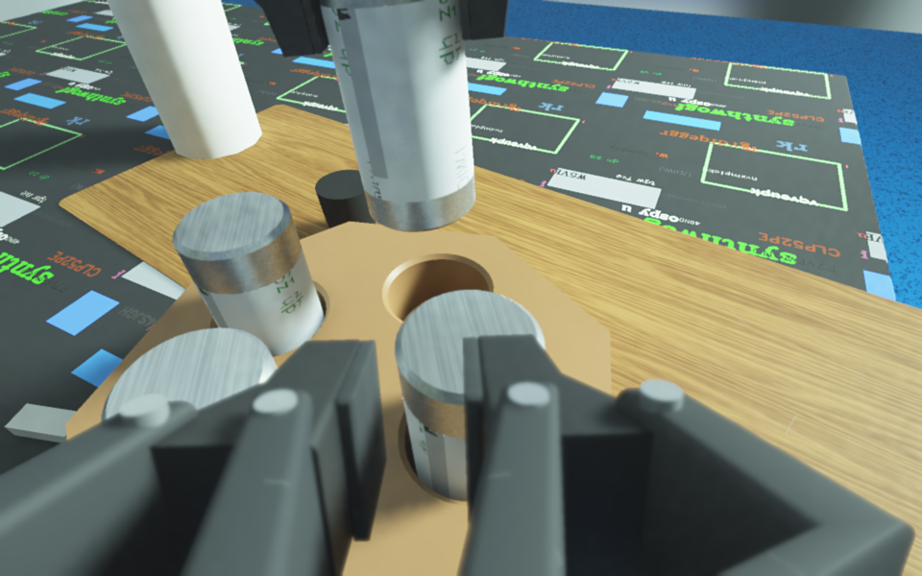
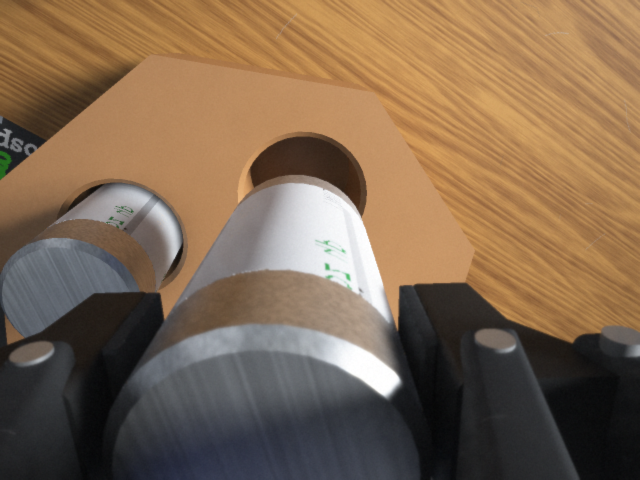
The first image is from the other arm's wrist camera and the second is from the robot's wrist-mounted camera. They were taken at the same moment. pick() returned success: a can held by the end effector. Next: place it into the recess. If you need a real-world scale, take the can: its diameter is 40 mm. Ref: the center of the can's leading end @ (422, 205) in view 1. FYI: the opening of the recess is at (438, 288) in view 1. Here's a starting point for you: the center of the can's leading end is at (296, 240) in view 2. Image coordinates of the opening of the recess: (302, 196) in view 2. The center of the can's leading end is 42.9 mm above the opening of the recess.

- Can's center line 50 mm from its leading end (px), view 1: (401, 65)
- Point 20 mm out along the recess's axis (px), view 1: (435, 253)
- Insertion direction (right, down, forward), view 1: [0.03, 0.73, 0.68]
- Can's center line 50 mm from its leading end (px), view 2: (286, 326)
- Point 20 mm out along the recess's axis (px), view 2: (304, 214)
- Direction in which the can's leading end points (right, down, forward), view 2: [-0.01, -0.33, 0.95]
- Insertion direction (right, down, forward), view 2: [-0.07, -0.38, 0.92]
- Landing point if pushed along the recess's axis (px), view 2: (294, 197)
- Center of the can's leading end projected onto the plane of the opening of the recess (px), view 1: (430, 288)
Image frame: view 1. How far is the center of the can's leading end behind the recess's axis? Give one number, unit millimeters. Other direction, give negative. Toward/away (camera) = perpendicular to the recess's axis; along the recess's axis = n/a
0.4
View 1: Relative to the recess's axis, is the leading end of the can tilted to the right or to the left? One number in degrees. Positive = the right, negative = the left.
3
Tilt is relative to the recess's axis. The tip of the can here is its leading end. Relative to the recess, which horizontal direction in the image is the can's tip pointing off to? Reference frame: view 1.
Right
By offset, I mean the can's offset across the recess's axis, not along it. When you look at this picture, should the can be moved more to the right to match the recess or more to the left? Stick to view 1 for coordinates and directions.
right
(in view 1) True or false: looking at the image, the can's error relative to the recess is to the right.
False
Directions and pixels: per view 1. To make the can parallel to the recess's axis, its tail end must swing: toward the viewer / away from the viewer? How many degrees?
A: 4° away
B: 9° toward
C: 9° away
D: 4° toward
D
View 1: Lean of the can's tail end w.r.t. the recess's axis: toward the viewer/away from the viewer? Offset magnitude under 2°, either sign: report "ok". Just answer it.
Away
